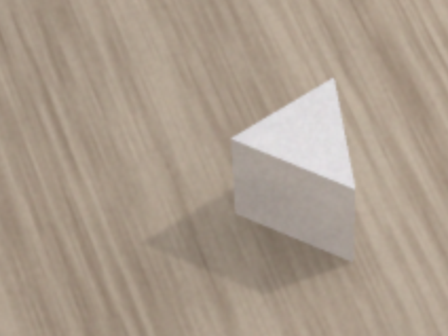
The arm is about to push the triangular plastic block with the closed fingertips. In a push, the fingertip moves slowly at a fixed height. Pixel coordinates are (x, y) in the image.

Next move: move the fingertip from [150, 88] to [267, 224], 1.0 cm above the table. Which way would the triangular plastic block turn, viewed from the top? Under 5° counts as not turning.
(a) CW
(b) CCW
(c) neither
b
